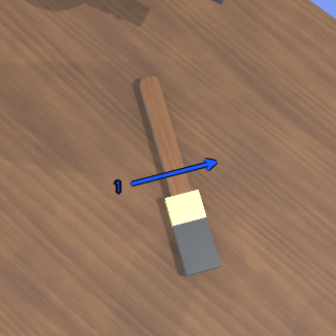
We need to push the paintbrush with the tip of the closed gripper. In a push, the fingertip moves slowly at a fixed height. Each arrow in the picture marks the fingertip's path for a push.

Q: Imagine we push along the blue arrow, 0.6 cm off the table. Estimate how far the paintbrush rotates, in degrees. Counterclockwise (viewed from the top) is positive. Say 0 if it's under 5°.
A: -37
